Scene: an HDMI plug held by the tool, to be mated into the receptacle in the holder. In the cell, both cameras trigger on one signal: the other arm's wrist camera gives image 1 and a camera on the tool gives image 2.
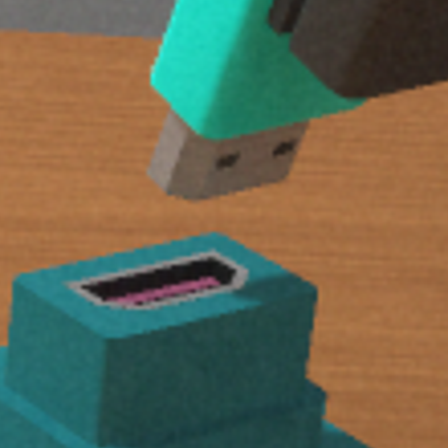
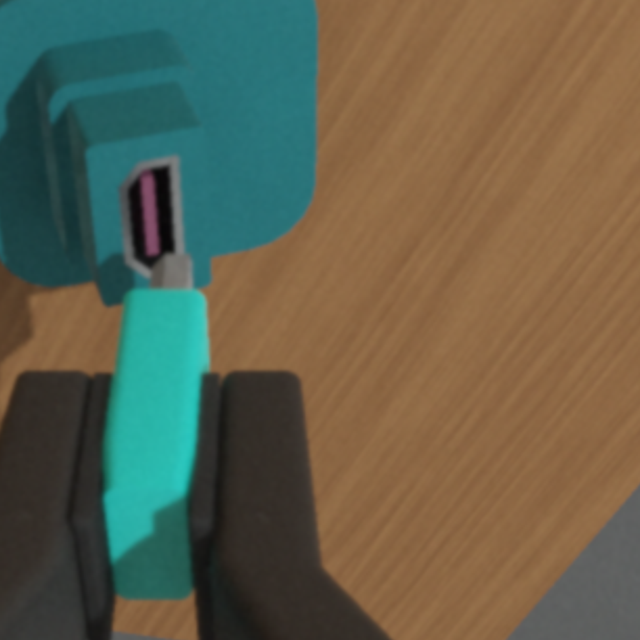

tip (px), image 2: (174, 301)
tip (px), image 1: (225, 176)
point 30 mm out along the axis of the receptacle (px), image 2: (224, 385)
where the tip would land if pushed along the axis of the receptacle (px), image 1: (213, 272)
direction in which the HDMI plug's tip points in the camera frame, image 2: [0.00, -0.67, 0.74]
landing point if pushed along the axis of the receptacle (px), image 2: (154, 255)

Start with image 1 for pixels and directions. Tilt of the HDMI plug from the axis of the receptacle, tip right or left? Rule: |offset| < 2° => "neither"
left

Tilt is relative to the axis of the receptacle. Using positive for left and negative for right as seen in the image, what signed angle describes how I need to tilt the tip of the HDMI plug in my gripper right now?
-11°

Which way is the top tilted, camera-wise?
Toward the camera.

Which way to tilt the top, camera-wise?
Away from the camera.
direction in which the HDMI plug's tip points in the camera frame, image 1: [-0.18, 0.77, 0.61]

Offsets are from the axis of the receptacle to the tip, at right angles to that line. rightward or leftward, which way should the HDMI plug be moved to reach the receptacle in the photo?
leftward

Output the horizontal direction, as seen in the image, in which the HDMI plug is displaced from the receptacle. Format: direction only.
right
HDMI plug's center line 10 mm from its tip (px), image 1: (260, 85)
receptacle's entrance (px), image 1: (166, 283)
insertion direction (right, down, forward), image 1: [-0.04, 0.93, 0.36]

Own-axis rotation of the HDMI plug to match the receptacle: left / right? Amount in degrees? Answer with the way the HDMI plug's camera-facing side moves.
0°
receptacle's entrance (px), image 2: (151, 220)
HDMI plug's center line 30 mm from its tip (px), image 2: (155, 483)

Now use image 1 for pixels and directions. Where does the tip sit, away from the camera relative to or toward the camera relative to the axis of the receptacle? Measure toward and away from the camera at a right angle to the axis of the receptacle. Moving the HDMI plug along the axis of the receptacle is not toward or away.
away

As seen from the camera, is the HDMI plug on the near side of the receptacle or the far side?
far

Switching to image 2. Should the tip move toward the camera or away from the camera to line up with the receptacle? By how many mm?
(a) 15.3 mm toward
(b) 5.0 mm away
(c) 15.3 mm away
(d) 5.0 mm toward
d

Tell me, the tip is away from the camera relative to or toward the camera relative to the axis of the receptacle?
away
